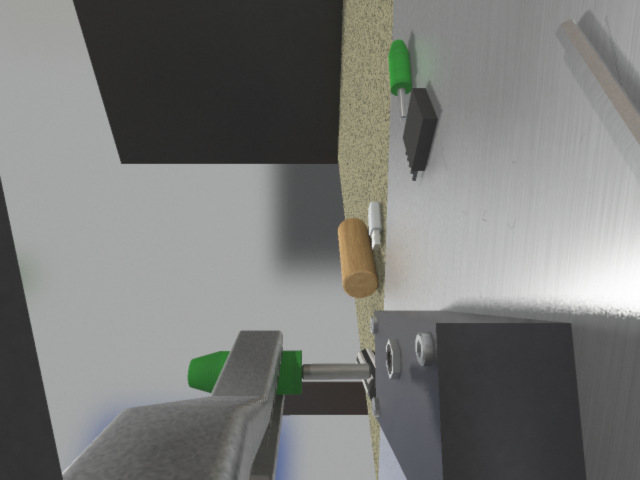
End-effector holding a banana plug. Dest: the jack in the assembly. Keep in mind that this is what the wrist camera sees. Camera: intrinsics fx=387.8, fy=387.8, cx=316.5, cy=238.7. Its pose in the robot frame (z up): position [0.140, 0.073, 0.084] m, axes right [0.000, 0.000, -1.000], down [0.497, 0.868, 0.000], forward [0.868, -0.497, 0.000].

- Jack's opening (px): (389, 359)
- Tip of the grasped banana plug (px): (370, 371)
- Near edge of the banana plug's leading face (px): (371, 371)
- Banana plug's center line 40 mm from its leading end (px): (217, 372)
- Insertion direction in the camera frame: [1.00, 0.00, 0.00]
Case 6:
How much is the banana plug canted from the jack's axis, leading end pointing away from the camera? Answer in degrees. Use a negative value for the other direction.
0
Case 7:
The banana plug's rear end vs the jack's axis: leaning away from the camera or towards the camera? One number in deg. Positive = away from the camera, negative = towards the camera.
0
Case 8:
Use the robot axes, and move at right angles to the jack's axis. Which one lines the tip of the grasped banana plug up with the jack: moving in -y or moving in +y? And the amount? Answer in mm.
-y, 4.8 mm
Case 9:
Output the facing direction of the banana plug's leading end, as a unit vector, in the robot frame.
[0.00, -0.01, -1.00]
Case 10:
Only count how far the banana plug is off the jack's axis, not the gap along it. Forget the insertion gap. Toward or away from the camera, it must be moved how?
Away from the camera
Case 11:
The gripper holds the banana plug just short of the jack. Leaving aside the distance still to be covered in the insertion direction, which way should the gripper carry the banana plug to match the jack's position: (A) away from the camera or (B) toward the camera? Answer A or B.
A
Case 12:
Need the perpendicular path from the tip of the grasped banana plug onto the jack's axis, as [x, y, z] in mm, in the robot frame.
[7.6, -4.8, 0.0]
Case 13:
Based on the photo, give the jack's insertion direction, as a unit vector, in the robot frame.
[0.00, 0.00, -1.00]
